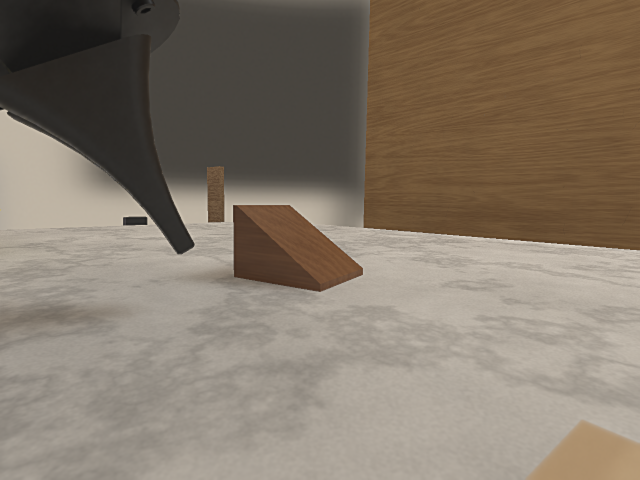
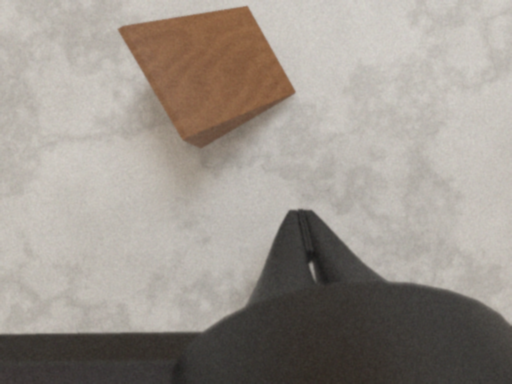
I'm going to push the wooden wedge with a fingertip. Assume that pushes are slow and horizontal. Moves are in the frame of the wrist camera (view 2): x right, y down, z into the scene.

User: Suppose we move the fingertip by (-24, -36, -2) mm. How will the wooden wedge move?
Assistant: It slides along with almost no turn.

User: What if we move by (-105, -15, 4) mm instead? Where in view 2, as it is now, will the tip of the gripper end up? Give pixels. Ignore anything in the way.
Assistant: (5, 173)
